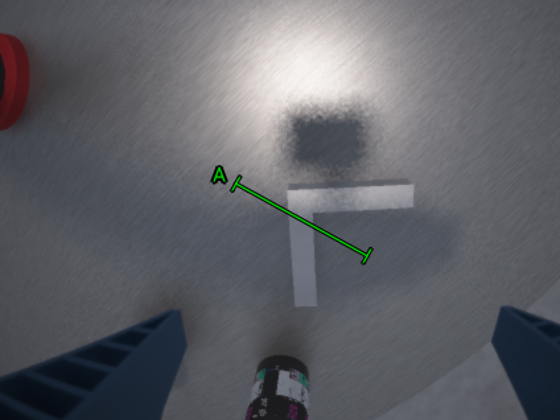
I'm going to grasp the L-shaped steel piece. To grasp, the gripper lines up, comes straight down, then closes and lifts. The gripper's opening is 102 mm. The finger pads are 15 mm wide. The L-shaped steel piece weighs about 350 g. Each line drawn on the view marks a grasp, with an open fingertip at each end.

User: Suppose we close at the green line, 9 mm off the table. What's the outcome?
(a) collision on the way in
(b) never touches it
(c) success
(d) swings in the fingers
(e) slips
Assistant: c
